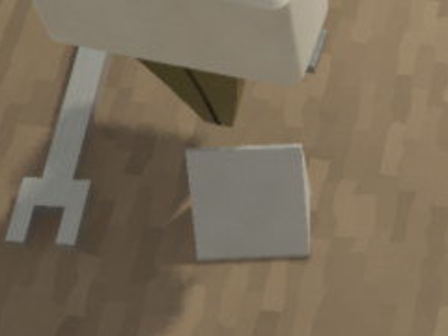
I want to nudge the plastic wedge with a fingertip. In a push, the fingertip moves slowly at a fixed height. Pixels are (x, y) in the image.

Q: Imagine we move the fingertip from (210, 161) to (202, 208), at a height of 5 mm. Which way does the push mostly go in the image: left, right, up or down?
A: down

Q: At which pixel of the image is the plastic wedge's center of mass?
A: (251, 200)

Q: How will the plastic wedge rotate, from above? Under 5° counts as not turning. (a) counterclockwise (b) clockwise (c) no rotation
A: a
